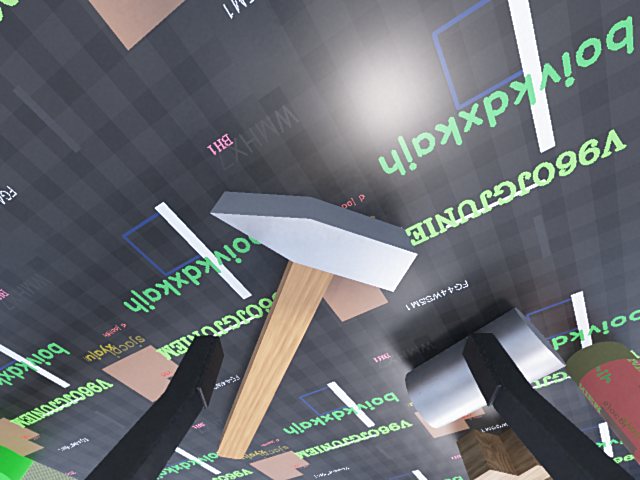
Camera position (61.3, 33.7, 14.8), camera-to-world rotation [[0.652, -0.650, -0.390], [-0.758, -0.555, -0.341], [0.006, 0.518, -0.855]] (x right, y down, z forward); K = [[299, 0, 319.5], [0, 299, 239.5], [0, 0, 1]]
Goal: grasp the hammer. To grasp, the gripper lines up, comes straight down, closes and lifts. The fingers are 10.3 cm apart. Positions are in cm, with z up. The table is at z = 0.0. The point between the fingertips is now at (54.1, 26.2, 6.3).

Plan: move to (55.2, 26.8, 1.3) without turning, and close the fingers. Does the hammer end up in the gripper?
Yes.
